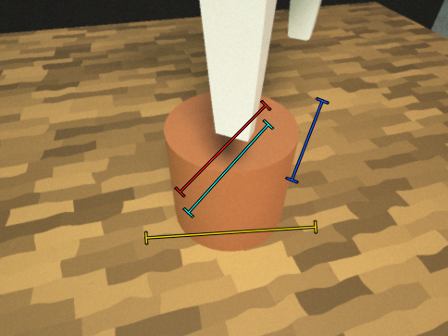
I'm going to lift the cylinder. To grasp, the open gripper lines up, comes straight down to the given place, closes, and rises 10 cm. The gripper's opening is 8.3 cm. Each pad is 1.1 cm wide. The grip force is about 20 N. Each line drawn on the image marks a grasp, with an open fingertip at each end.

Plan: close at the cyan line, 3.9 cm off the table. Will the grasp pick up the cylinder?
Yes
